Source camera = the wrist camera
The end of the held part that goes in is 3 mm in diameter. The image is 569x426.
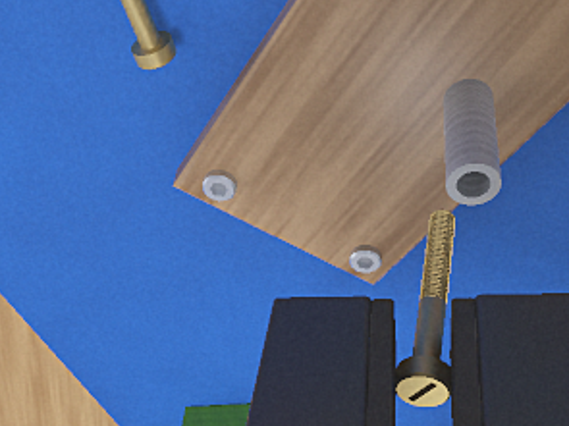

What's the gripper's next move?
Tilt the held part's rear end 5.7° right, pivoting on its tip. Shift the held part 3.7 mm right. Then slide it straight in.
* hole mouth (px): x=473, y=184
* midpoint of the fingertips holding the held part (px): x=422, y=325
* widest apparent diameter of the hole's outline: 35 px
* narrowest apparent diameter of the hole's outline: 26 px
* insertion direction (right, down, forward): [0.09, -0.77, 0.63]
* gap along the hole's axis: 5.5 mm
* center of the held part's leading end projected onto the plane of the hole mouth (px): x=441, y=186
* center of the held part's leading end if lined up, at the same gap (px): x=475, y=216
